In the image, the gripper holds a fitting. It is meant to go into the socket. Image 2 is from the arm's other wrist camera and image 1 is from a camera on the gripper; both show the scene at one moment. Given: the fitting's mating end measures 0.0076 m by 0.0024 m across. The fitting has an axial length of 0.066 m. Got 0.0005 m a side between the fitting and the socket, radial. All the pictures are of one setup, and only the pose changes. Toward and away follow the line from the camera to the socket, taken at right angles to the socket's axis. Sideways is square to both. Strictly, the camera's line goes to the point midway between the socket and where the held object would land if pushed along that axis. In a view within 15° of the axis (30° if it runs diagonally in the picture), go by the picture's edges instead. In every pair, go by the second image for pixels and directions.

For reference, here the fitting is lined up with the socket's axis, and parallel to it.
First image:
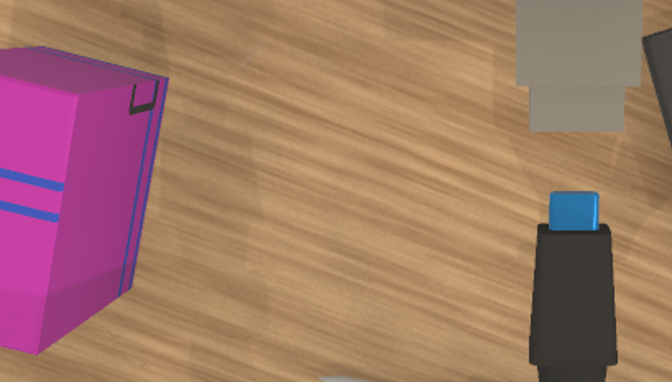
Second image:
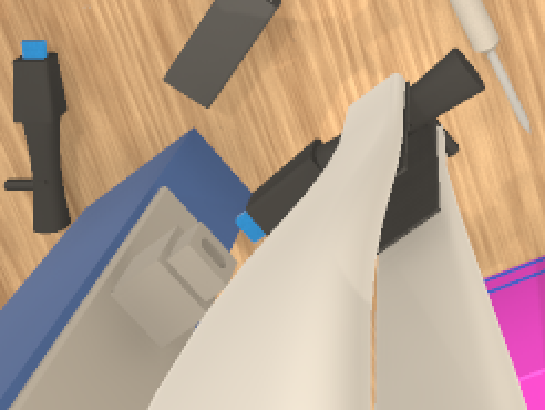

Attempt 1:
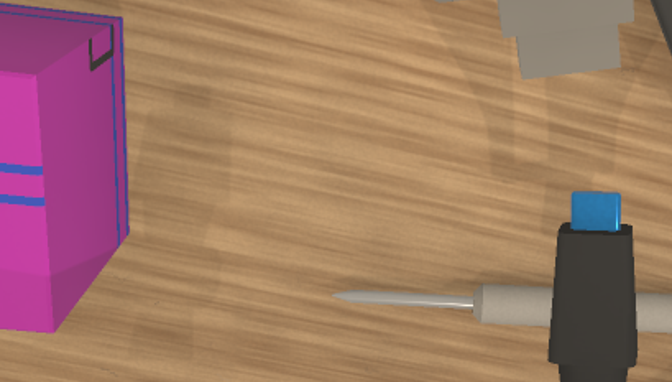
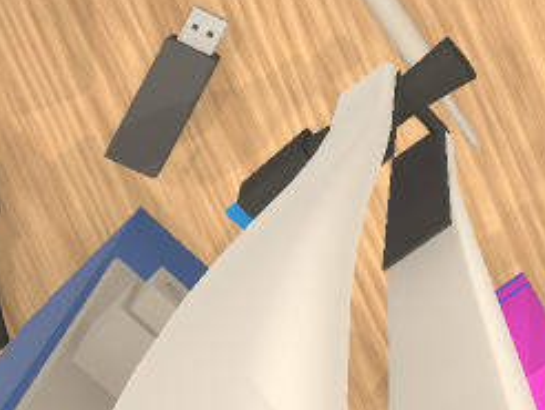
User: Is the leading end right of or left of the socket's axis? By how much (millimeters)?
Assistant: 2.5 mm left
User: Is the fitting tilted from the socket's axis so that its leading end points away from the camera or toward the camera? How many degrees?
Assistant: 10.5 deg away
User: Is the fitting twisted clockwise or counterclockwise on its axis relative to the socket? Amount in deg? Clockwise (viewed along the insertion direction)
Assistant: 12.0 deg counterclockwise
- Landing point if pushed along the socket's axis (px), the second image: [172, 286]

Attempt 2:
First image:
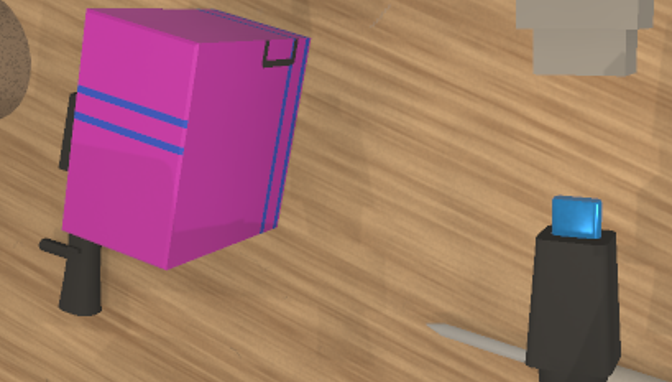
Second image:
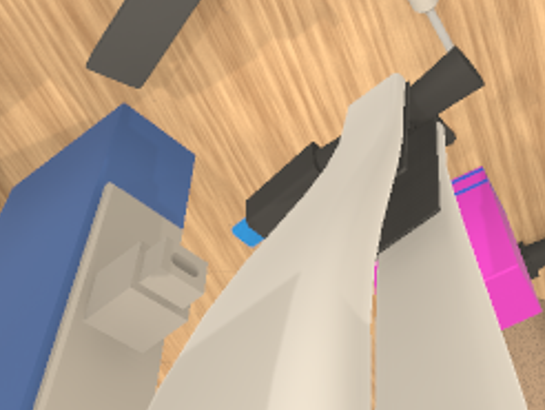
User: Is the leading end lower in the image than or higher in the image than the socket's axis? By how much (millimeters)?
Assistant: 2.6 mm lower
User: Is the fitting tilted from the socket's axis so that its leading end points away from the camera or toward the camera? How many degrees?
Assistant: 3.9 deg toward
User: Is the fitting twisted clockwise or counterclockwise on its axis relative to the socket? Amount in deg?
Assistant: 0.1 deg clockwise
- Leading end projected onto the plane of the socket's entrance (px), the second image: [182, 280]

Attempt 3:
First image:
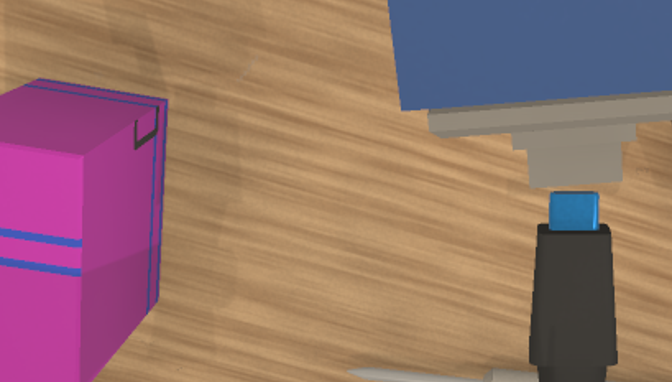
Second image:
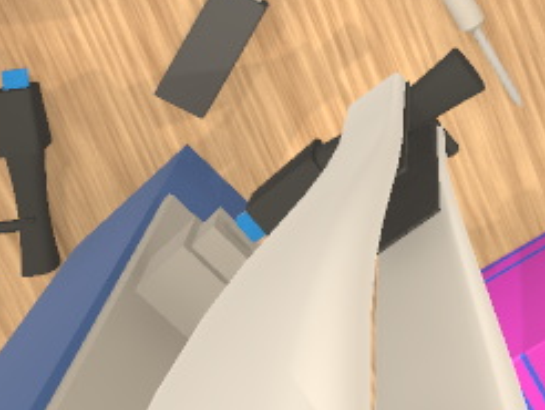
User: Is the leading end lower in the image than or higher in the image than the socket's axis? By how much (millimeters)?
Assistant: 0.3 mm lower
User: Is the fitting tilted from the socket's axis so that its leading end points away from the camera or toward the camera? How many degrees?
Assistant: 6.5 deg away
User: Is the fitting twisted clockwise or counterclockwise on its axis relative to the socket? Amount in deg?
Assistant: 0.0 deg
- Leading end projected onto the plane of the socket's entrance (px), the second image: [238, 237]

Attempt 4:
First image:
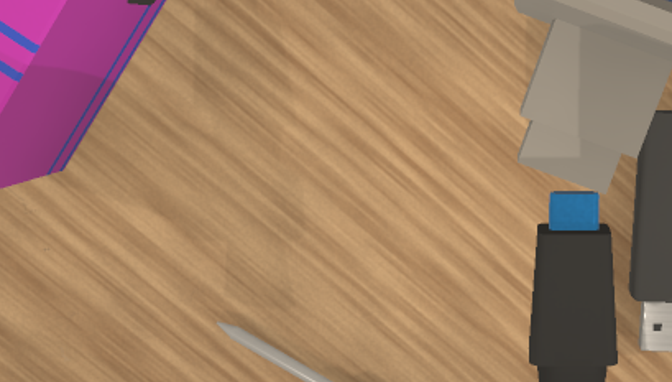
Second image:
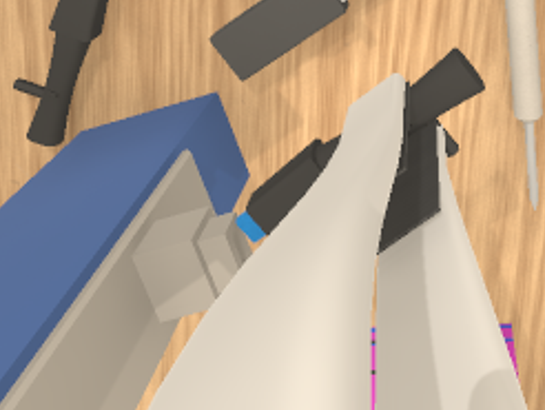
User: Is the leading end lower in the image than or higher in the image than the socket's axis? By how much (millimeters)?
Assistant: 3.4 mm higher
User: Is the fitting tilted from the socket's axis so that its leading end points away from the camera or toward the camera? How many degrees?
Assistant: 9.5 deg away
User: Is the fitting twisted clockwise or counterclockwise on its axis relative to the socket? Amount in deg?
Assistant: 0.0 deg
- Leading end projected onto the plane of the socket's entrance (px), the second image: [237, 232]
